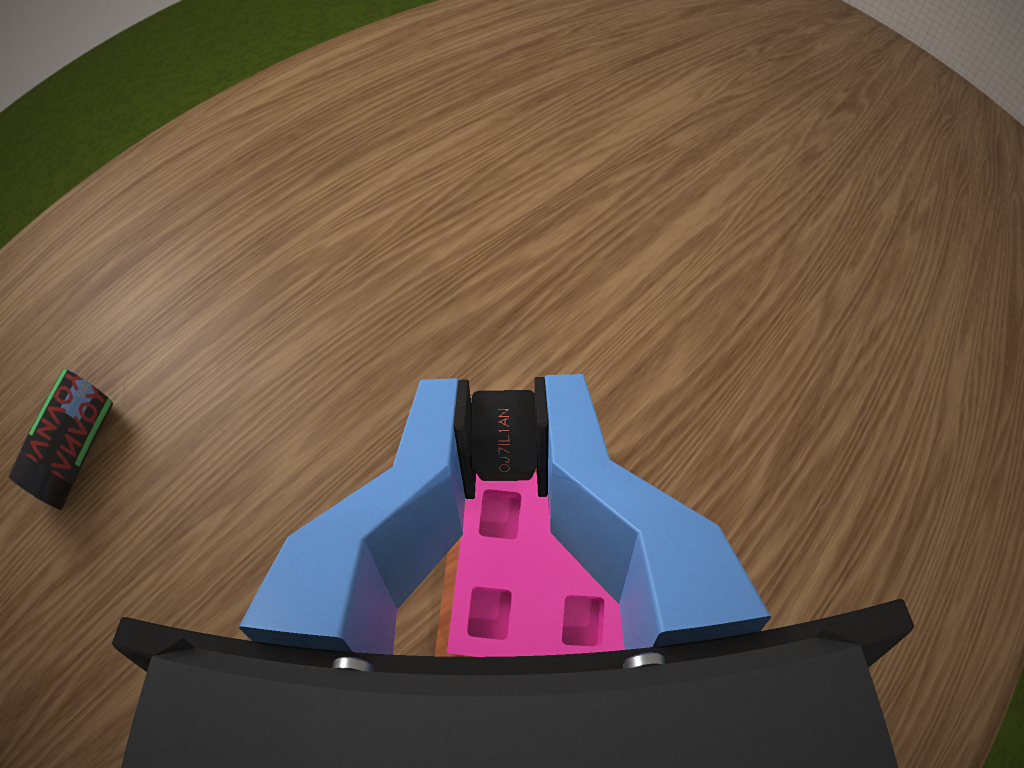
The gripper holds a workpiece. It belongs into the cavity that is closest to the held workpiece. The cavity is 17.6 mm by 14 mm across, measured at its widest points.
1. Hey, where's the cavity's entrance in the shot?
(500, 514)
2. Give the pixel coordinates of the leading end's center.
(505, 446)
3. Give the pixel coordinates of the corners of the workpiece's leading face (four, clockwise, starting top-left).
(478, 413), (531, 412), (533, 480), (478, 481)
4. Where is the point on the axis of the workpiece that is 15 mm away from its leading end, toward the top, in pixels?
(504, 435)
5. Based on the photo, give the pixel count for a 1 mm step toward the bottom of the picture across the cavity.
2.7
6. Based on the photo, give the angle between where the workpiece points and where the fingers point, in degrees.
55
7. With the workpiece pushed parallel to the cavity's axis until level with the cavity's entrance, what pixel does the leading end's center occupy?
(500, 516)
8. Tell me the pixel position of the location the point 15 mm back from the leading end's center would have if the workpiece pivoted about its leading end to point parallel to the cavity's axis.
(507, 420)
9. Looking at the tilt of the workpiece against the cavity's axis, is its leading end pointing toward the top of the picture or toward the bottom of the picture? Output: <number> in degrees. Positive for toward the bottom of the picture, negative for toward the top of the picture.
-13
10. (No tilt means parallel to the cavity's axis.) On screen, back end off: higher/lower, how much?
Lower, 13°
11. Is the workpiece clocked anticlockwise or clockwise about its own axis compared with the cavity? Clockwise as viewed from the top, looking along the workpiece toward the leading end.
Anticlockwise
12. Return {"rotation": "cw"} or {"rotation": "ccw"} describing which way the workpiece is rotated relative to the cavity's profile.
{"rotation": "ccw"}
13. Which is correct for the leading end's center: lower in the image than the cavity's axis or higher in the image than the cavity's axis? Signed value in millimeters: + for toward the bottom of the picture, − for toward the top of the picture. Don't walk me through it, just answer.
+0.8
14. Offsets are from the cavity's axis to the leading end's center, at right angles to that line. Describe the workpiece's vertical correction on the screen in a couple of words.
Move it up
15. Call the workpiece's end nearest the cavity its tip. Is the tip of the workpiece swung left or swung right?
It's swung right.
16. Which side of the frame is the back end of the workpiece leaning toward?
Left
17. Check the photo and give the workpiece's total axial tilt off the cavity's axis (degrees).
13
